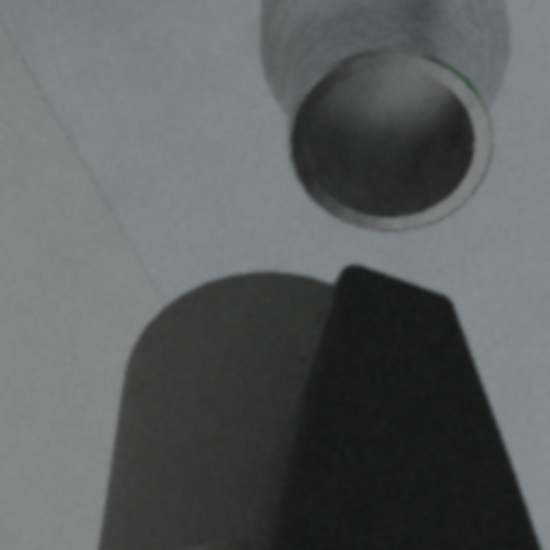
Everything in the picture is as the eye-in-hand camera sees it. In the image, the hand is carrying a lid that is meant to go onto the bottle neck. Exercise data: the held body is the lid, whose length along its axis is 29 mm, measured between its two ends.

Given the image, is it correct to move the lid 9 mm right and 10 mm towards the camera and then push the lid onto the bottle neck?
Yes. It's already straight, so go ahead.
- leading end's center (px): (271, 398)
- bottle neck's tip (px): (389, 143)
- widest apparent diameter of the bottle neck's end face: 207 px
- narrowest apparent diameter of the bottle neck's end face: 182 px
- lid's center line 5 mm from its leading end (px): (269, 440)
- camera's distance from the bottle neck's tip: 16.1 cm
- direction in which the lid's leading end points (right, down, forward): [0.11, -0.41, 0.91]
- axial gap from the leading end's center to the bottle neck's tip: 20 mm
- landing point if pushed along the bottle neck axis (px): (277, 256)
